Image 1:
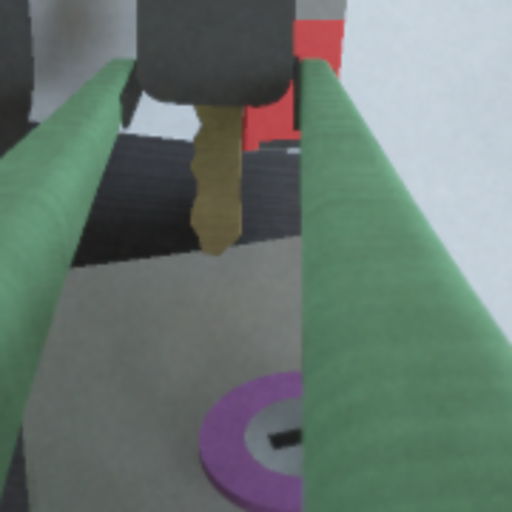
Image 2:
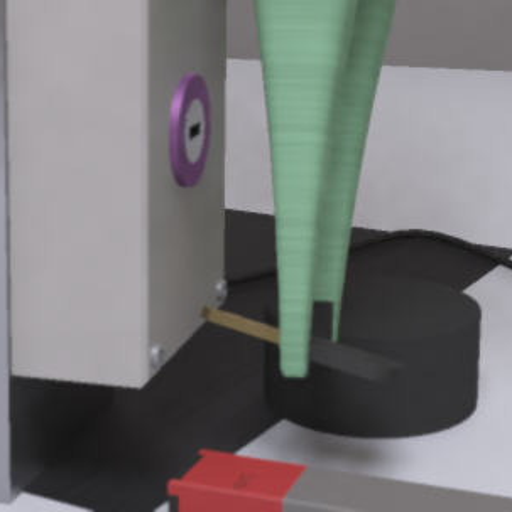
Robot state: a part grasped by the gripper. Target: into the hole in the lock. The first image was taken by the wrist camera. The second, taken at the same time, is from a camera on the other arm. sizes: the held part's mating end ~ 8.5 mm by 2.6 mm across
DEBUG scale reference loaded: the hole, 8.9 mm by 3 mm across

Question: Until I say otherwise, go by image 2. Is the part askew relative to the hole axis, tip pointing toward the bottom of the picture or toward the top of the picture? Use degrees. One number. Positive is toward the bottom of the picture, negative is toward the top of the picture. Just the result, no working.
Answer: -12
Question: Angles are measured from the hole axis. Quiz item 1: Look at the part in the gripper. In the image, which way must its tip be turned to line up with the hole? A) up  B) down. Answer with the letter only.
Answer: B
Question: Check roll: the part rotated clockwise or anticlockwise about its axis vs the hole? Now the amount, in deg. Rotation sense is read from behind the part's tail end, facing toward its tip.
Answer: clockwise, 17°
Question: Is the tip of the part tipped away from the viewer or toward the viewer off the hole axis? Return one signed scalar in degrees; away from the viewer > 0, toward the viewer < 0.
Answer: +3
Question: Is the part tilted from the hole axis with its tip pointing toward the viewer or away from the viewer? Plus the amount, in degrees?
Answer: away, 3°
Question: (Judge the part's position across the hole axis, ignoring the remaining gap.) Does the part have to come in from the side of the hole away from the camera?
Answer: Yes
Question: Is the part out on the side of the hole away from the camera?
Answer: Yes
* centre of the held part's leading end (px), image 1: x=211, y=252
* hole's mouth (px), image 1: x=305, y=435
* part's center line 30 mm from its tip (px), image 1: x=215, y=63
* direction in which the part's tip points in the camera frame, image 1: [-0.03, 1.00, 0.08]
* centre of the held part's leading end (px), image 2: x=203, y=311
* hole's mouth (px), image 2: x=194, y=130
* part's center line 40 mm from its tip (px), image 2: x=365, y=364
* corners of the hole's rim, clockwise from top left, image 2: x=188, y=127, x=200, y=121, x=200, y=134, x=188, y=140
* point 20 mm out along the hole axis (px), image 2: x=281, y=136
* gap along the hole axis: 2 mm
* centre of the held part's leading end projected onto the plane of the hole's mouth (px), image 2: x=195, y=310
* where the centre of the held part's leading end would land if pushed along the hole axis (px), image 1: x=212, y=262
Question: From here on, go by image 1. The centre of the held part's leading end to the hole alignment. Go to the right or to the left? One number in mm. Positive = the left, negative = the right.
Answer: -12
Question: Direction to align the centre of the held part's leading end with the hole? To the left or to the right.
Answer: right
